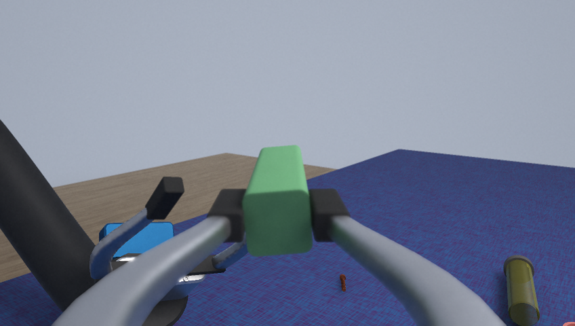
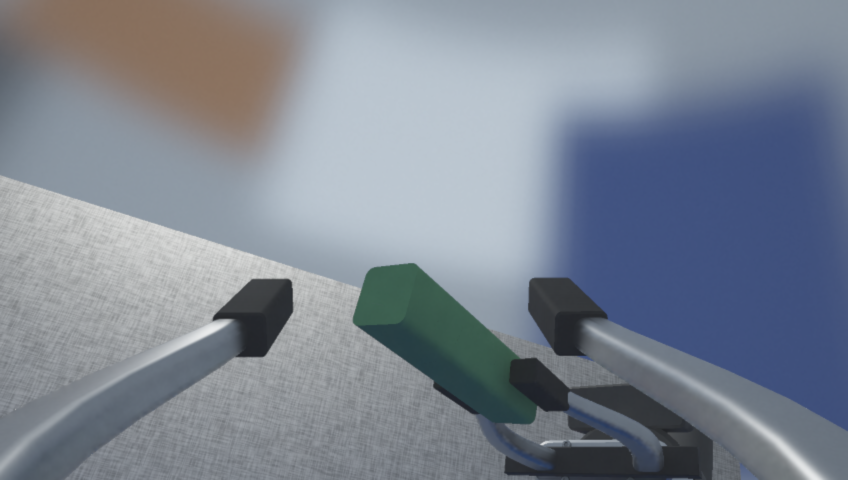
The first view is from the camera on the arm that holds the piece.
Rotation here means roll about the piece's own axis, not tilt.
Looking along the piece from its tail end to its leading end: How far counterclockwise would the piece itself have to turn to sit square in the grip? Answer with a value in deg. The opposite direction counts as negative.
-5
